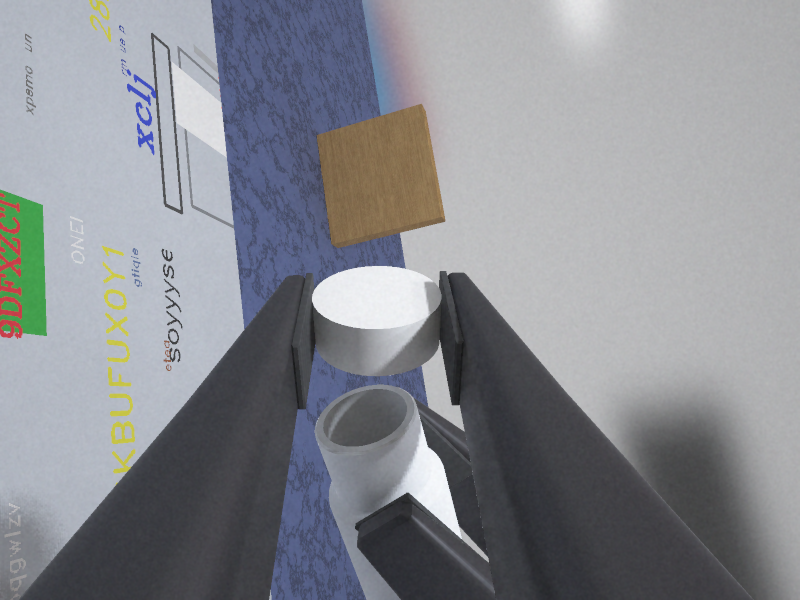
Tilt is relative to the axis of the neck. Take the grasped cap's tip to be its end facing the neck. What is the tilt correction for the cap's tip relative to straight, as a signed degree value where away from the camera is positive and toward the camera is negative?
-4°

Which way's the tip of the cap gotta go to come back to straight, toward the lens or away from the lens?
Toward

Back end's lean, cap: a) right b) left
a

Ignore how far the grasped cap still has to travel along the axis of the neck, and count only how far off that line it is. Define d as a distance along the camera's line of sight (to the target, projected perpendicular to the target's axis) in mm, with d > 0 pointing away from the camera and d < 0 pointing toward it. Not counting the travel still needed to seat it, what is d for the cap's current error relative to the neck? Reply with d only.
10.6

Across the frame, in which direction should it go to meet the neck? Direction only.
left

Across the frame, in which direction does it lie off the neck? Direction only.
right
